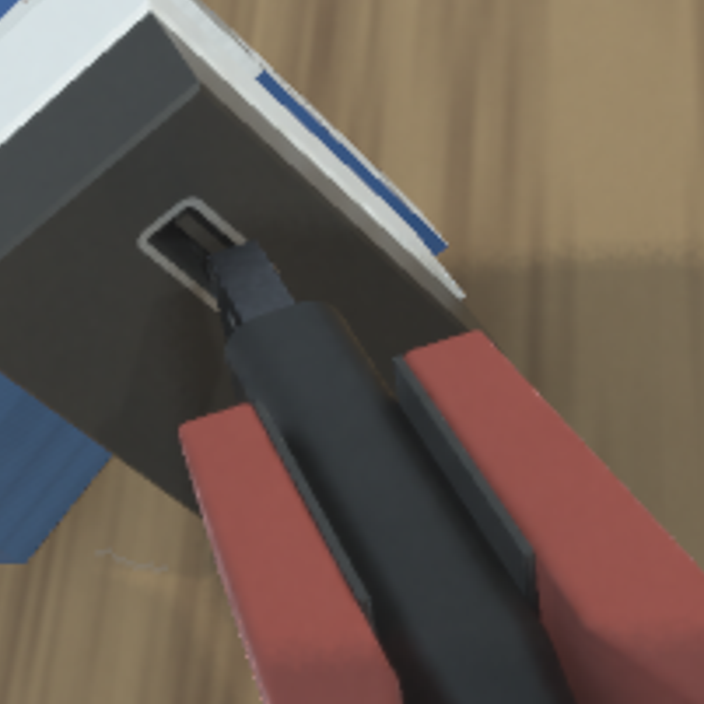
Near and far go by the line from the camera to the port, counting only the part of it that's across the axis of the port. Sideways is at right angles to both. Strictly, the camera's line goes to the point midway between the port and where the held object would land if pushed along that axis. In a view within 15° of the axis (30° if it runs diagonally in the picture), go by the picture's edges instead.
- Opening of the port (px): (208, 256)
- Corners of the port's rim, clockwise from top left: (144, 239), (189, 203), (271, 273), (226, 307)
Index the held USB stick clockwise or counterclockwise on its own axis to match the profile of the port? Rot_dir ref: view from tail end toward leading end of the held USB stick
Counterclockwise
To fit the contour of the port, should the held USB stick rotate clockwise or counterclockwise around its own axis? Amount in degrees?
26° counterclockwise
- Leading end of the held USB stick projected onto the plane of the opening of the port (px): (215, 250)
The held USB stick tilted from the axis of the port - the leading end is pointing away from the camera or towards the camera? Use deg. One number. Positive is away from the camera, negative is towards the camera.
0
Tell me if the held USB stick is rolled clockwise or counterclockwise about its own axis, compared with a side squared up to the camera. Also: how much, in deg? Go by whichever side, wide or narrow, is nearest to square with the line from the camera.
11° clockwise
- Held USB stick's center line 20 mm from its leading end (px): (327, 443)
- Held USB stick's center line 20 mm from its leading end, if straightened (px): (329, 441)
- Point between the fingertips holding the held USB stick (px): (341, 458)
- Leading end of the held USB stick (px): (241, 295)
